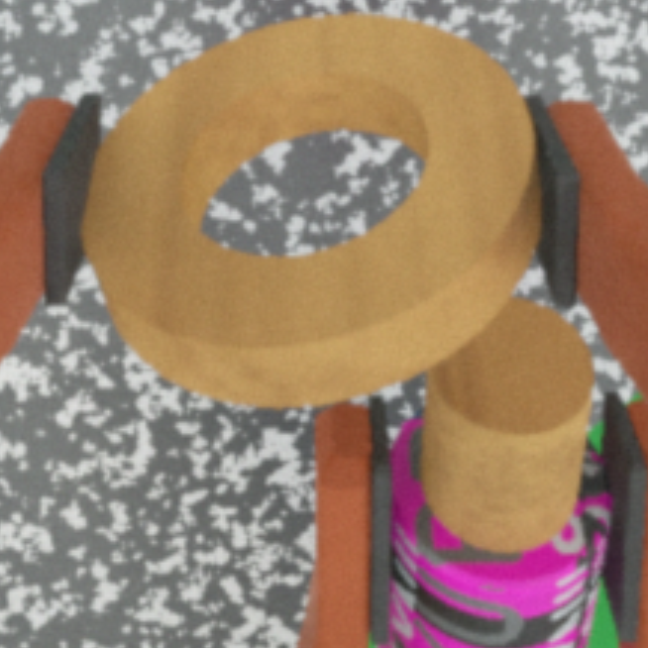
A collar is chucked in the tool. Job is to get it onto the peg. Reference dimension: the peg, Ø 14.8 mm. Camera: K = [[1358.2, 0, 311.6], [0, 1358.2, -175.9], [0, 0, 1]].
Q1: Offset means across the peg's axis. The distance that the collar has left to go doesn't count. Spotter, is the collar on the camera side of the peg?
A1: No

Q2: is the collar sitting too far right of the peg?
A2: no

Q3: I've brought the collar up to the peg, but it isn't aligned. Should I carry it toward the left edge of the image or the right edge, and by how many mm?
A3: The right edge, 17.5 mm

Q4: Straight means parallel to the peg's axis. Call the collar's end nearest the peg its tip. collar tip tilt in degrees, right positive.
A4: 11.9
